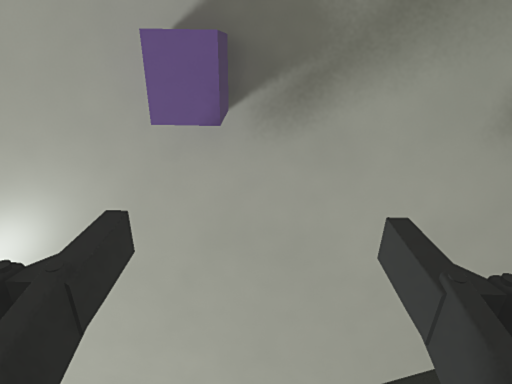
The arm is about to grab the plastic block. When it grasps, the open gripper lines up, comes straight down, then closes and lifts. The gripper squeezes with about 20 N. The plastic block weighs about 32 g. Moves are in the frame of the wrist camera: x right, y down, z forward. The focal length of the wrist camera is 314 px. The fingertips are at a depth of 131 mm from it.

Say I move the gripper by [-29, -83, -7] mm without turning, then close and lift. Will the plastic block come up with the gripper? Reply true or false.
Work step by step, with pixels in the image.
Open fingertips: [50, 24] and [313, 30]
Their height above the table: 23 mm
Way in: clear.
The fingers overlap it by 13 mm from their tips.
Width at the pads: 27 mm
Once gripped, the pads press on it head-on.
Weight: about 32 g
Center of mass: [191, 76], 15 mm horizontally from the middle of where it's gripped
The pads can hold that.
Answer: true
